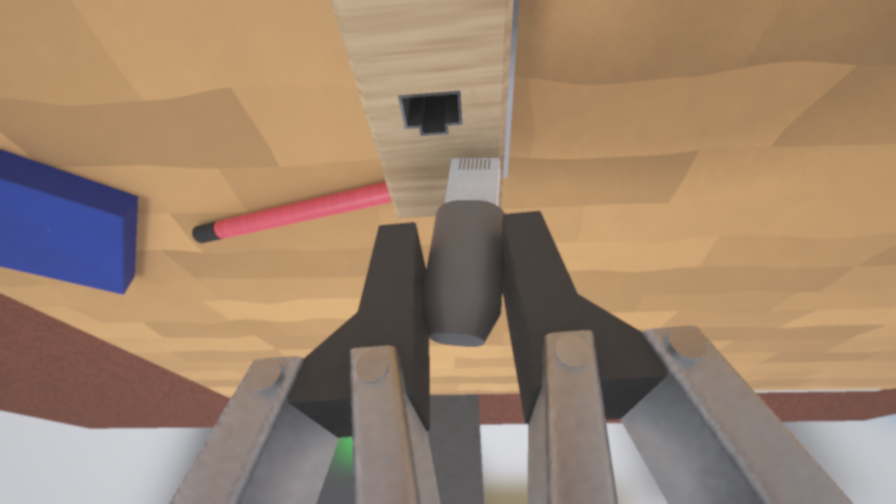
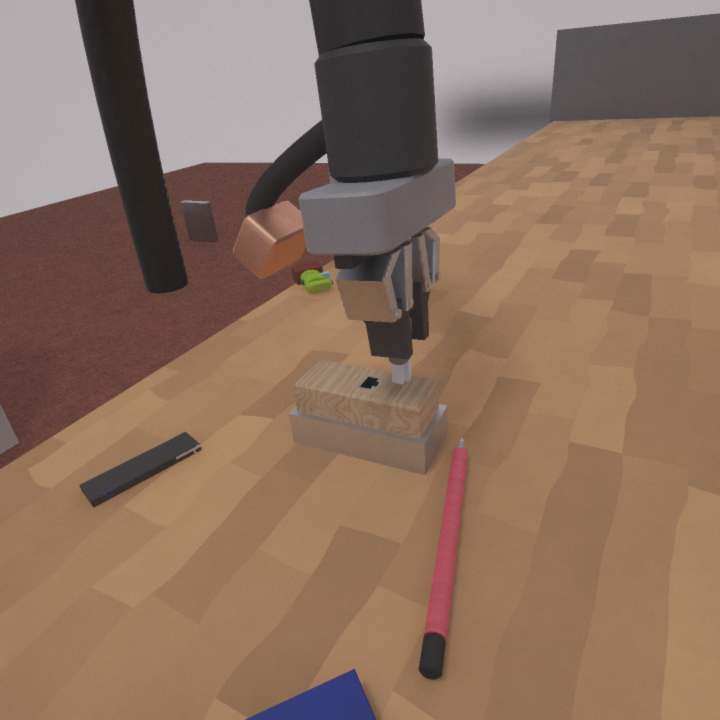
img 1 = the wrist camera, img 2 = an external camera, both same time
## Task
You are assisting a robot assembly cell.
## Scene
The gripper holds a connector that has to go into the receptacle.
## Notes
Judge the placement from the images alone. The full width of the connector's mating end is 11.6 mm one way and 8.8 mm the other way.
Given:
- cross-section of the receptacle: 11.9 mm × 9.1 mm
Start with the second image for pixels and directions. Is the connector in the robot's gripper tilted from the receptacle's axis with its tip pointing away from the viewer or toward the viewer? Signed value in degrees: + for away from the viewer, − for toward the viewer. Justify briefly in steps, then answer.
If it were straight, the connector would be seen about 59° from end-on
It's seen about 50° from end-on
Its tail end leans 59 - 50 = 9° toward the viewer, so its tip points away from the viewer
Answer: 9
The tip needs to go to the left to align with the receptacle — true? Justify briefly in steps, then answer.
Tip at (400, 377), receptacle at (369, 382)
Gap along the axis ≈ 1.1 mm
Pushed straight in, it lands at (401, 379)
Its miss has a component of 32.0 px to the right
Scale that way ≈ 1.74 px/mm
Offset = 32.0 / 1.74 = 18.4 mm
Answer: yes
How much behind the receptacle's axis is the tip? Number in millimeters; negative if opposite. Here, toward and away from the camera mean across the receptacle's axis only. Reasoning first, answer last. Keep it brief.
The second image: tip at (400, 377), receptacle at (369, 382)
The first image: tip at (476, 167), receptacle at (431, 110)
Let g be the gap along the axis, d the offset away from the second image's camera, and s the offset to the right in the second image
s ≈ 18.4 mm
In the second image it looks 1.5 mm out along the axis: 0.85 g + 0.52 d - 0.02 s = 1.5
In the first image it looks 11.9 mm across the axis (right is positive): 0.82 d + 0.57 s = 11.9
Solving: g = 1.1 mm, d = 1.7 mm
Answer: 1.7
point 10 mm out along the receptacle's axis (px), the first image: (430, 139)
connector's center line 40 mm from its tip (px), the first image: (459, 318)
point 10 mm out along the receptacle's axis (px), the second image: (367, 367)
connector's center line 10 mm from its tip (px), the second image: (400, 363)
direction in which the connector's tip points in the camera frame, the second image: [0.07, 0.79, 0.61]
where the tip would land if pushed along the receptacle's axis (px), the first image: (476, 164)
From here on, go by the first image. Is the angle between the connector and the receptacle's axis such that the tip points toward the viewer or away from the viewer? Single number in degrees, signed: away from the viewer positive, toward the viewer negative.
-5
